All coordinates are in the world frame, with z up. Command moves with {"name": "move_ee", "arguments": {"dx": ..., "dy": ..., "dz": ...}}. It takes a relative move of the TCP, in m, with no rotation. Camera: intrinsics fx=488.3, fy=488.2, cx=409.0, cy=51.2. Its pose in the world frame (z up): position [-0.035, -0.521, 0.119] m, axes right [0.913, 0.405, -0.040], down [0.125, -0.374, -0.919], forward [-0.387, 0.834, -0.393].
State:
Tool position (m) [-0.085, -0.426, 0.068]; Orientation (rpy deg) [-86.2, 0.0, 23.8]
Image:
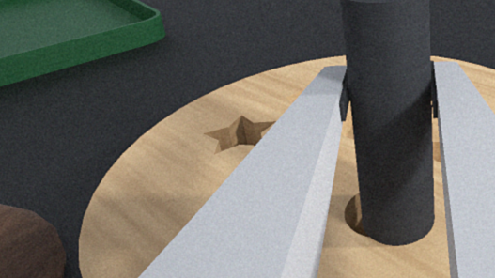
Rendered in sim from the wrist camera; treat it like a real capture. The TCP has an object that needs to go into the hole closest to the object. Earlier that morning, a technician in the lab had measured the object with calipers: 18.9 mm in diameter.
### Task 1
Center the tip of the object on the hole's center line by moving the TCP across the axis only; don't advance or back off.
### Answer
{"name": "move_ee", "arguments": {"dx": -0.006, "dy": 0.001, "dz": 0.000}}
